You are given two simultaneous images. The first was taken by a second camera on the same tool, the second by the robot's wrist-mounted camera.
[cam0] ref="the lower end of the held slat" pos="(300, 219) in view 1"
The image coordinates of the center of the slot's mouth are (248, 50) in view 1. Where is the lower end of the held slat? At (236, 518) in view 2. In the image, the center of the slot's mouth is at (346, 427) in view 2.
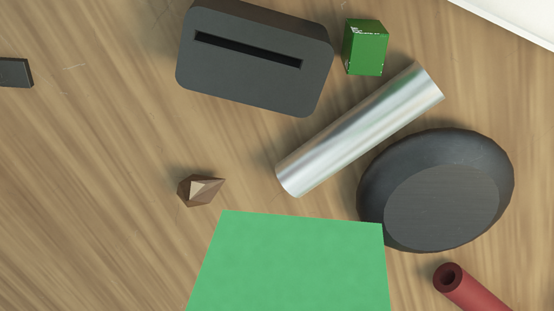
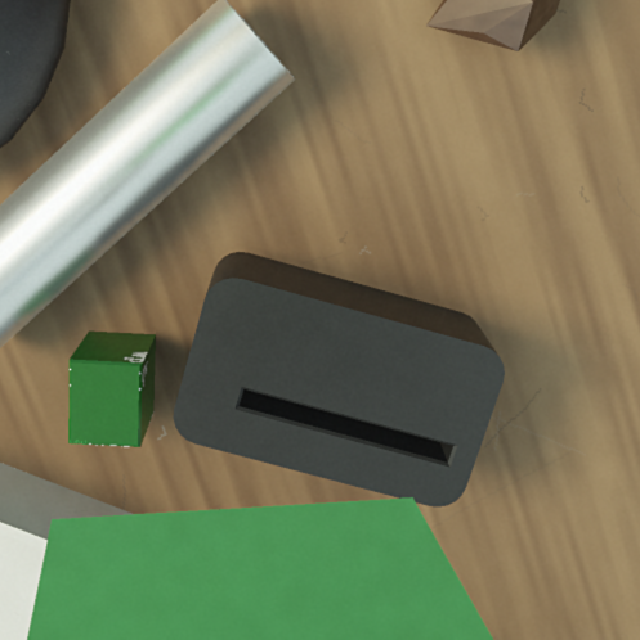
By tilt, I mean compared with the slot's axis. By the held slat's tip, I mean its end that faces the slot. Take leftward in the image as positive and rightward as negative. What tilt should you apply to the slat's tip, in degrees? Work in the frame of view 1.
8°

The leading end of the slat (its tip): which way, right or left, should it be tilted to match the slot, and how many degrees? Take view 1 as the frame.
Left, 8°

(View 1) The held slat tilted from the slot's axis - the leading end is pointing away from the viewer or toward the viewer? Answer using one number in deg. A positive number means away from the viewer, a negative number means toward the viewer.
0

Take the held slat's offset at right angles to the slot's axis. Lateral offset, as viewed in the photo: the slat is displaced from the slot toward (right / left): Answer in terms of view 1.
Right

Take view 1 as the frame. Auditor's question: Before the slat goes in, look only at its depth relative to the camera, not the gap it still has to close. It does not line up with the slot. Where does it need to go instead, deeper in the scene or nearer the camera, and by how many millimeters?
Nearer the camera, 21 mm

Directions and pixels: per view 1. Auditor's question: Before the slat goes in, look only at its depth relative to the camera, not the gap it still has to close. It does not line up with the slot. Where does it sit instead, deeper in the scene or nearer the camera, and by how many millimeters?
Deeper in the scene, 21 mm

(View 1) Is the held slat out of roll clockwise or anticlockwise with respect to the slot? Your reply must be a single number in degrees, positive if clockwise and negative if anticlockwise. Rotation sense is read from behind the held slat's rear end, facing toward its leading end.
-16

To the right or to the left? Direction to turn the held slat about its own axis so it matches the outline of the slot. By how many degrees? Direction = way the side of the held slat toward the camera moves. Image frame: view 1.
right, 16°

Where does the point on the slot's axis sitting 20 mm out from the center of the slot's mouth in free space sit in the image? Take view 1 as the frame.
(245, 67)

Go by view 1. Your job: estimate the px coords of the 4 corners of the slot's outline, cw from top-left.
(195, 31), (301, 60), (299, 69), (193, 40)

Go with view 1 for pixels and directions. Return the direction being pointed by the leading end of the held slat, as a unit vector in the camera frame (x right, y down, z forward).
[0.13, -0.54, 0.83]

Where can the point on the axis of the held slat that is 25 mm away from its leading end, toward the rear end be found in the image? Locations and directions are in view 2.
(255, 623)

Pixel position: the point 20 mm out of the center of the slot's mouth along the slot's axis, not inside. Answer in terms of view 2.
(352, 463)

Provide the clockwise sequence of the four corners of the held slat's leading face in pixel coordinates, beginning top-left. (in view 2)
(51, 518), (412, 496), (411, 517), (53, 540)

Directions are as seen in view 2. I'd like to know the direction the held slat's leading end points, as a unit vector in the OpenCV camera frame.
[-0.13, -0.22, 0.97]

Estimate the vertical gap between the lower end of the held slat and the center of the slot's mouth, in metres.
0.089 m

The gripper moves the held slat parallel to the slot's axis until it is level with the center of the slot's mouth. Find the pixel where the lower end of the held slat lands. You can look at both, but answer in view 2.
(257, 332)

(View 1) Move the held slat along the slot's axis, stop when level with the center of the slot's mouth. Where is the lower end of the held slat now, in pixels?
(291, 95)

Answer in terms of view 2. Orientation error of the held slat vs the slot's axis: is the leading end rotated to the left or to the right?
left
